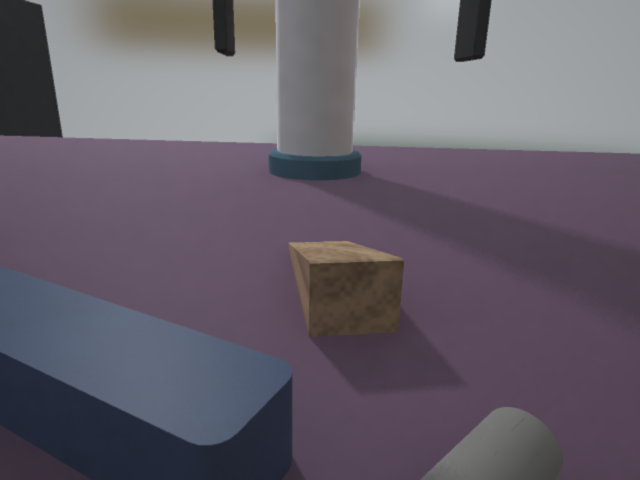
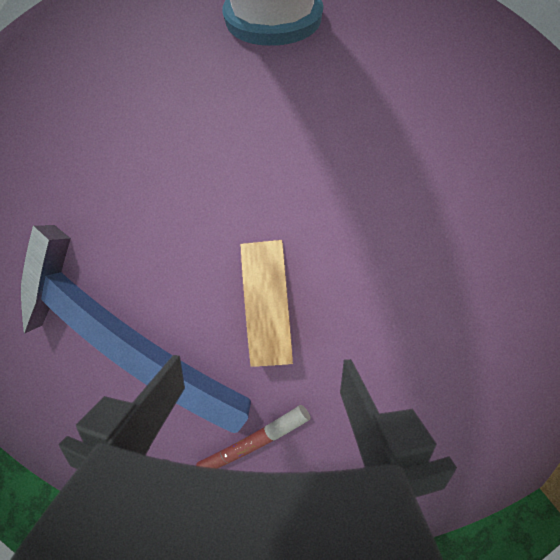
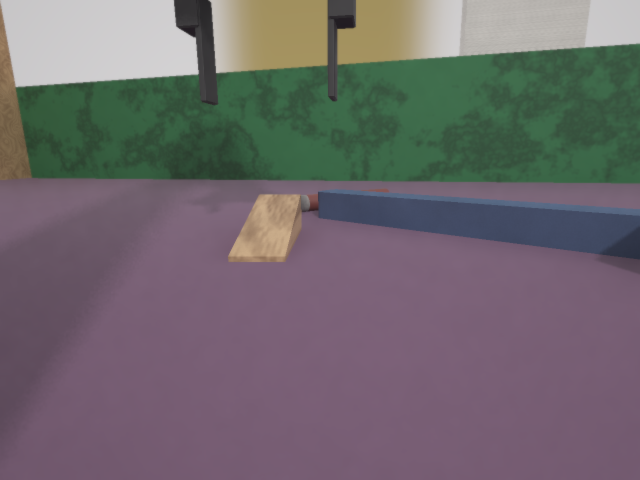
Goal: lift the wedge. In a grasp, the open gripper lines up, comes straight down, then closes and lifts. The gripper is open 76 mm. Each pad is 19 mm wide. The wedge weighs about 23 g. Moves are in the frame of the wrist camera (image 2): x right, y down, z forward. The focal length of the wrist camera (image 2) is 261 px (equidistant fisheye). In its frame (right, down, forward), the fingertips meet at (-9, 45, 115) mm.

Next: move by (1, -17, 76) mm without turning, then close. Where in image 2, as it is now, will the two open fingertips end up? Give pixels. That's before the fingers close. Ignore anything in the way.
(218, 316) and (319, 318)

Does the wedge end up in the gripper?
Yes

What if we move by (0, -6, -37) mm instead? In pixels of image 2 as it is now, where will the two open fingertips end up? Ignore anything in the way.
(147, 389) and (366, 397)

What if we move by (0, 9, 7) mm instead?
(189, 383) and (337, 387)
